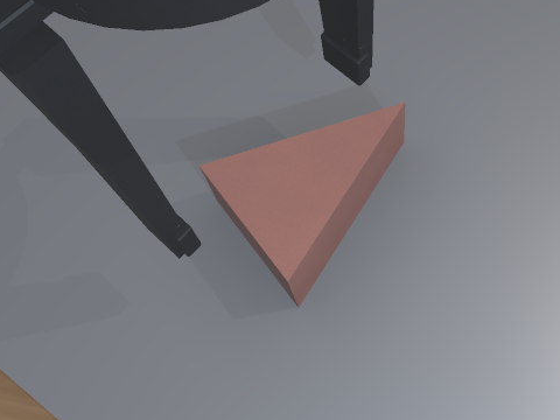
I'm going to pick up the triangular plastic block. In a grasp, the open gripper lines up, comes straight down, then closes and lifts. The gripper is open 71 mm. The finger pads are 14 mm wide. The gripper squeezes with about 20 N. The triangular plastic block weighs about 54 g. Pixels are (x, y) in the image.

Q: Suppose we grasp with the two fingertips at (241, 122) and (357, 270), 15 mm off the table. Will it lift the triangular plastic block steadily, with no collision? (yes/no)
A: yes
